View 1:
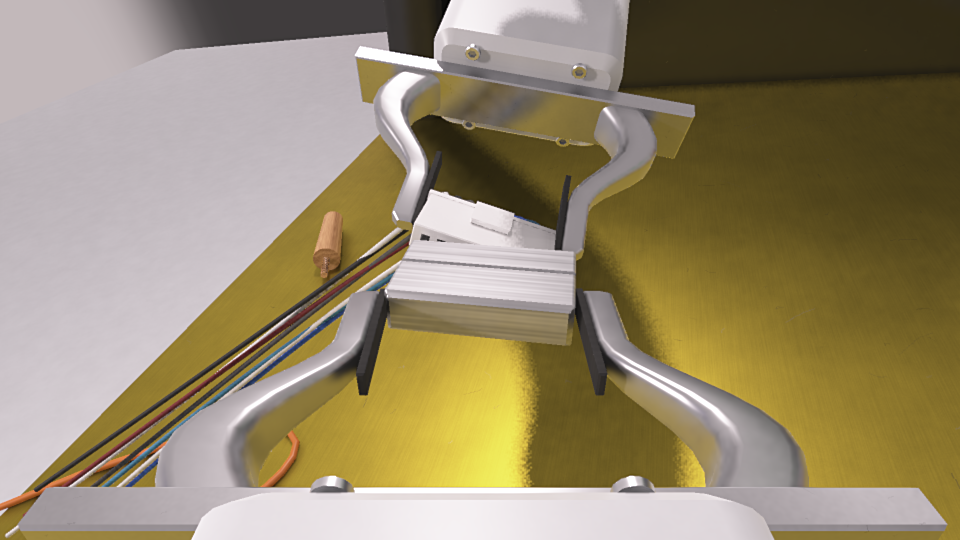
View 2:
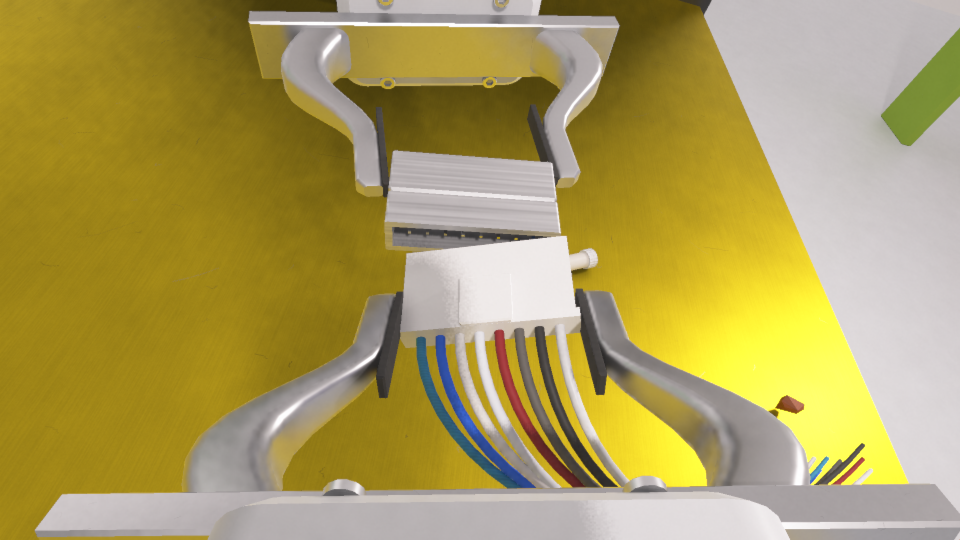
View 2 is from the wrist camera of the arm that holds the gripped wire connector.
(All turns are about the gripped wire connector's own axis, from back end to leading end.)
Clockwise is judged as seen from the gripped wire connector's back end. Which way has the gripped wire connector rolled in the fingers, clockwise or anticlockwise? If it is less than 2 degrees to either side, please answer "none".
anticlockwise

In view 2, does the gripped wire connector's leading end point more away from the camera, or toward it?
away
